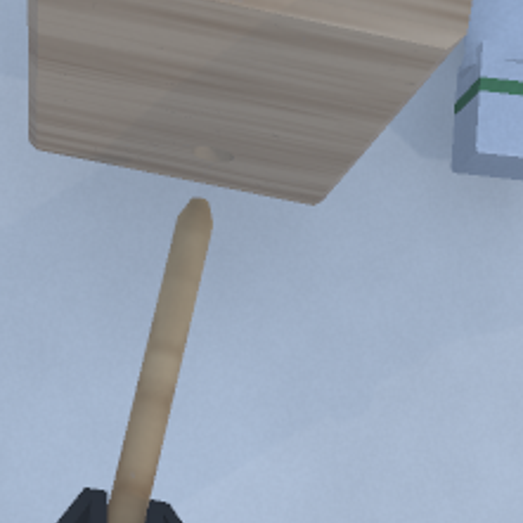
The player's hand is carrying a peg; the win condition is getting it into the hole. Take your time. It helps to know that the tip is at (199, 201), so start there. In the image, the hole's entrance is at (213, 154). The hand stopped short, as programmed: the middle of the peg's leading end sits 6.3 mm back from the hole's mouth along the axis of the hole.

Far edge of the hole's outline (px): (211, 161)
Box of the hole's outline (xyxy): [192, 146, 234, 162]
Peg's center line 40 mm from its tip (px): (135, 476)
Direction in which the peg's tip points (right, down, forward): [0.23, -0.94, 0.25]
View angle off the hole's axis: 71°
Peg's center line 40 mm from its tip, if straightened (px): (148, 486)
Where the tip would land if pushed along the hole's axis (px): (207, 158)

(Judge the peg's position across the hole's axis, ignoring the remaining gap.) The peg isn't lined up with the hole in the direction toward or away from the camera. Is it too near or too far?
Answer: Too far

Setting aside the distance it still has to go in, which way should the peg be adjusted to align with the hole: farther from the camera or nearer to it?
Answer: Nearer

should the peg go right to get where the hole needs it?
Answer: yes

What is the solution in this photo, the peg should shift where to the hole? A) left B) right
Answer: B

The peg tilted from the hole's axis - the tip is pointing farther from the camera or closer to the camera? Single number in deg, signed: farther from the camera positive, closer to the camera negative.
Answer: 9

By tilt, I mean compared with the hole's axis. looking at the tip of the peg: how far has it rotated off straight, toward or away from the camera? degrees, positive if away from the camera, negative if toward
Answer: +9°
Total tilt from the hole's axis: 10°
